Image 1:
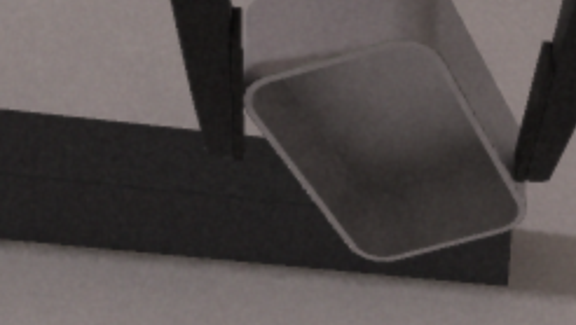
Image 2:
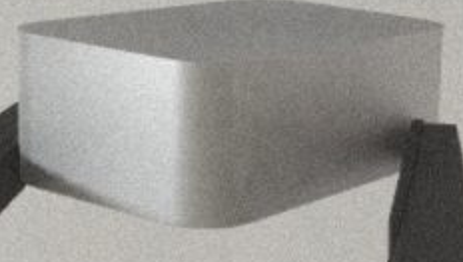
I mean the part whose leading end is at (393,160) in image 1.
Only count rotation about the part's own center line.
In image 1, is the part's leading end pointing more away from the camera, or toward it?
Toward
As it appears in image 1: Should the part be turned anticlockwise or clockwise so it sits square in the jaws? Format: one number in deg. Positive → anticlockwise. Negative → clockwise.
-29.0
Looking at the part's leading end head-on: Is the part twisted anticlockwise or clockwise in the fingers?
Anticlockwise
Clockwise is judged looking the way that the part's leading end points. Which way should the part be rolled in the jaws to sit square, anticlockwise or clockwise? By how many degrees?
29.0 degrees anticlockwise
